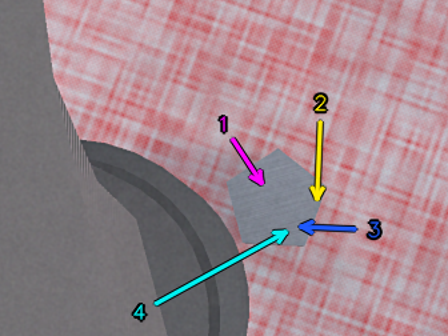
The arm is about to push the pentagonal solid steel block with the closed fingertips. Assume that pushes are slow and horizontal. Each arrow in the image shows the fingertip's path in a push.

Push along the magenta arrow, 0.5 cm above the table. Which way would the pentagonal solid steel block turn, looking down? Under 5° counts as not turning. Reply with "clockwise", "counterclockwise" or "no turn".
no turn
